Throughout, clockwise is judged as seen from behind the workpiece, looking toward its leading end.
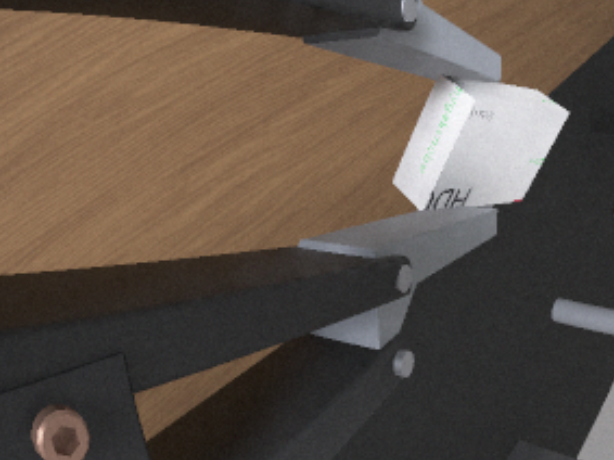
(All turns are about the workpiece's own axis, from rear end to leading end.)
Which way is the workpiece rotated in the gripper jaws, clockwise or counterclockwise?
Clockwise
